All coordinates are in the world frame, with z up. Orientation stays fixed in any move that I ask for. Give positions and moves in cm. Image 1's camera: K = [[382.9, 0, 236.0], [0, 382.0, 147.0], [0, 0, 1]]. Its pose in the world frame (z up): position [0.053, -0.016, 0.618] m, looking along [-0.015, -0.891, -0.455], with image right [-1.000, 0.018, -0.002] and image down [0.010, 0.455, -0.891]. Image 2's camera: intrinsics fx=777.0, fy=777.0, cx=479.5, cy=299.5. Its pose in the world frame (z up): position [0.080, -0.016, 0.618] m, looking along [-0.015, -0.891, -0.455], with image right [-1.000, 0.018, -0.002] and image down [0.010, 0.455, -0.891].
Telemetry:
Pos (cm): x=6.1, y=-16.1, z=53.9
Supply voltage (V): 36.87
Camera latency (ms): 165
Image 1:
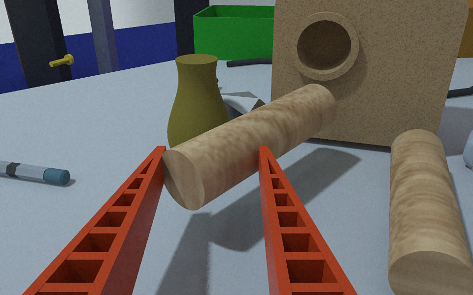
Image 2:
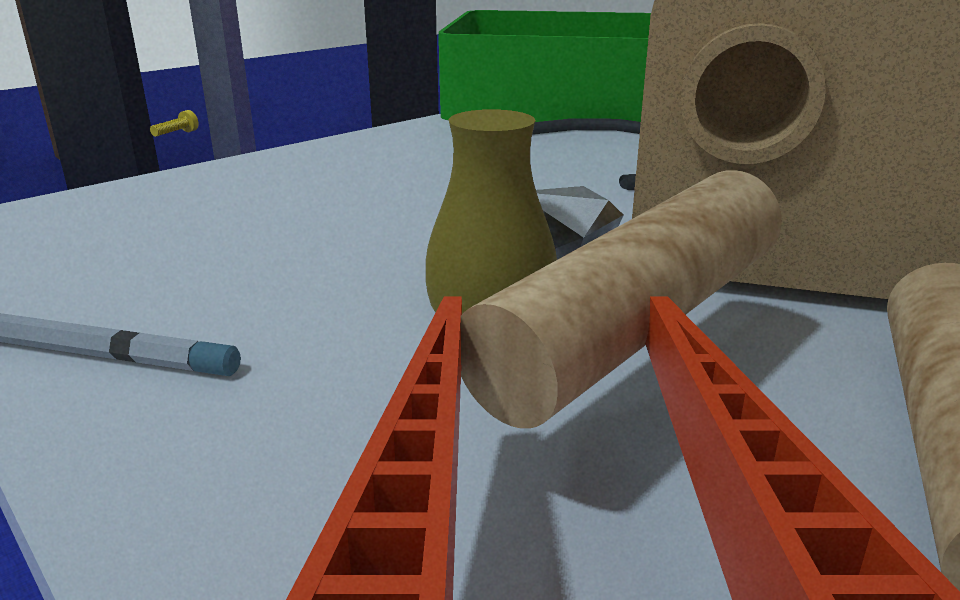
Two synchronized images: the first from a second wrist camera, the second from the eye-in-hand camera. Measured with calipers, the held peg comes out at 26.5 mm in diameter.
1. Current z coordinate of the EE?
53.9
